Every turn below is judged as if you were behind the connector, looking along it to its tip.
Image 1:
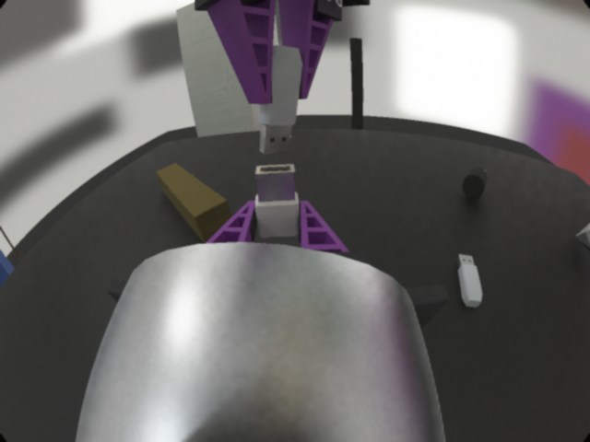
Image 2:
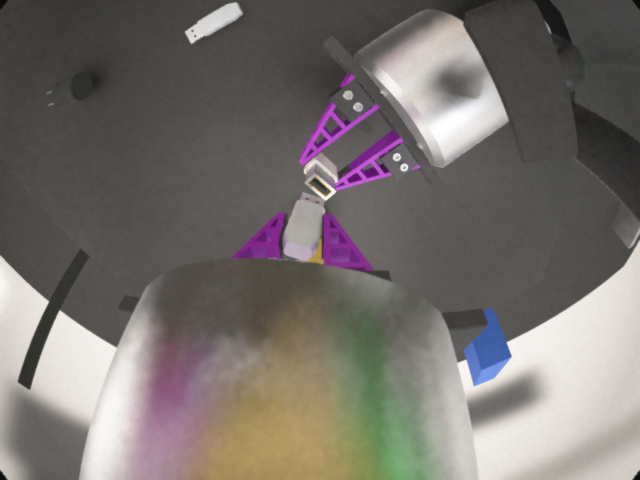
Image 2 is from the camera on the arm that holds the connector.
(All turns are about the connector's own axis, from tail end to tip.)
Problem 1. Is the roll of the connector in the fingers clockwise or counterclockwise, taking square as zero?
clockwise
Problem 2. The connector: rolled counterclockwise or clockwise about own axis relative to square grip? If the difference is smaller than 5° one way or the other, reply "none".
clockwise
